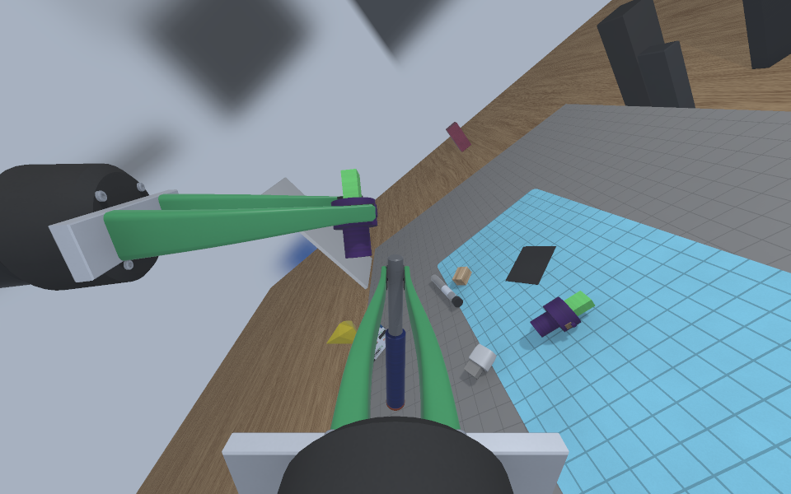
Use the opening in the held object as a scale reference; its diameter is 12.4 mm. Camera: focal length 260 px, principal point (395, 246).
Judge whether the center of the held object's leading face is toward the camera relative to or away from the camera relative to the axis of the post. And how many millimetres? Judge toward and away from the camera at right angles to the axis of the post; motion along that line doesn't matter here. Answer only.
6.5 mm toward
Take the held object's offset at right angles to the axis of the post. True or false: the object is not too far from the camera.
True
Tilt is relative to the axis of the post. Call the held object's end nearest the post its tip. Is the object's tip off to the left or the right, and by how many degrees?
The right, 4°
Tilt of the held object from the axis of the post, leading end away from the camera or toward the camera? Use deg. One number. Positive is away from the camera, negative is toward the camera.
-21
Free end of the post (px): (395, 256)
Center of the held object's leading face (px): (358, 257)
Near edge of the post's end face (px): (395, 259)
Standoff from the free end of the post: 3.3 mm
